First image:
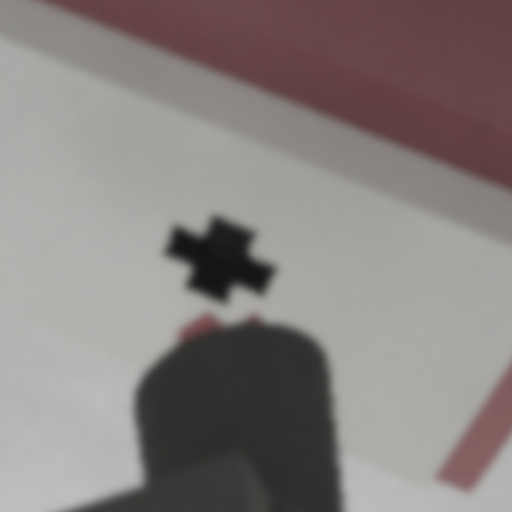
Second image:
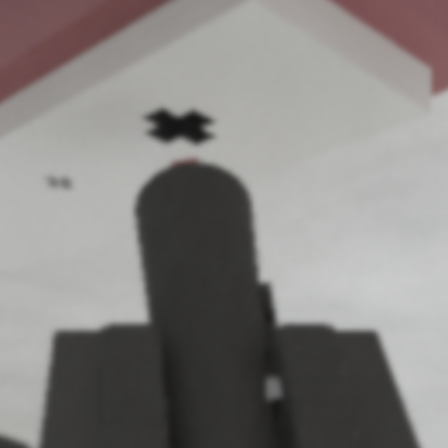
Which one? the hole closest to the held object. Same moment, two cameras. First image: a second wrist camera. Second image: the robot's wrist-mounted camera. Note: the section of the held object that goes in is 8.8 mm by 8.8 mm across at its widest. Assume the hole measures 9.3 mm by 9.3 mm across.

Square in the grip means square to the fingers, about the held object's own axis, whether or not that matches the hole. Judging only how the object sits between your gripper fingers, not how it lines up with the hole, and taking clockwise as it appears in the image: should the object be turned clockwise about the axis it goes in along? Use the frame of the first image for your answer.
Yes

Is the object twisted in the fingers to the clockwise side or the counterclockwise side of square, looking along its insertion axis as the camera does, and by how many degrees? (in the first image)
the counterclockwise side, 14 degrees

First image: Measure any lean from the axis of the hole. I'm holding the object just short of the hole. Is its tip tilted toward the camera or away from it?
Away from the camera.

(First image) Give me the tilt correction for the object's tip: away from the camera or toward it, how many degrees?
Toward the camera, 7°

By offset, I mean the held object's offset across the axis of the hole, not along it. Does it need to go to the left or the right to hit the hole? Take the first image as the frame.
left

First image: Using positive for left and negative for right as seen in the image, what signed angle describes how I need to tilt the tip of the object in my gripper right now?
-21°

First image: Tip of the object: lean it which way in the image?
Right
